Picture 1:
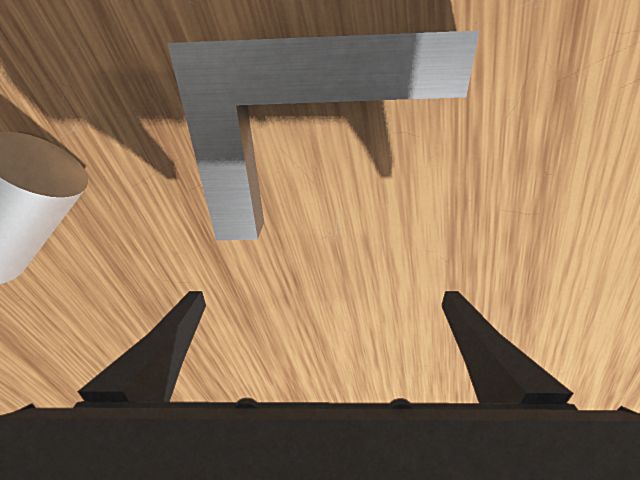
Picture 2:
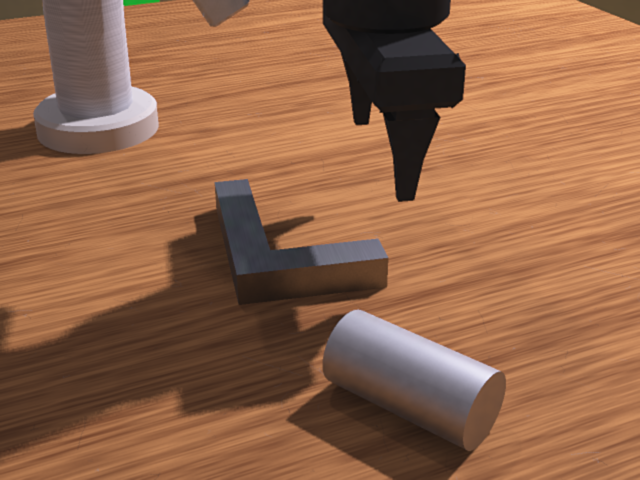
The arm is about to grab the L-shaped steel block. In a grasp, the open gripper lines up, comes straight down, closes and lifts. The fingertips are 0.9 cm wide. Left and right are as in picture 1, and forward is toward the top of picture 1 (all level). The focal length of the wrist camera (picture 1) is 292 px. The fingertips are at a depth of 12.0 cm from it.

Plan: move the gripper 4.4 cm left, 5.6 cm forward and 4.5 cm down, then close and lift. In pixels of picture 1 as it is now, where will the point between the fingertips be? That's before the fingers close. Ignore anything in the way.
(225, 132)

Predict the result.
It's held firmly, and lifts cleanly.

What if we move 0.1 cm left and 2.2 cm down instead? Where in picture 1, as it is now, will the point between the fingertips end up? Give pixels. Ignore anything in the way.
(320, 266)

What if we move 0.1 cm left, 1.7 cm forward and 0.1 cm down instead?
(320, 263)

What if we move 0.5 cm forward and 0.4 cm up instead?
(323, 294)

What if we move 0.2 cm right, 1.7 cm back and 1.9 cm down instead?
(326, 298)

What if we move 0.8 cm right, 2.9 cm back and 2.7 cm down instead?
(338, 305)

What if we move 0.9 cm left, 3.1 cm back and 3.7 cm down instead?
(307, 294)

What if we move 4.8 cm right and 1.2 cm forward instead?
(446, 275)

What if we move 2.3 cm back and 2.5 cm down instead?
(322, 299)
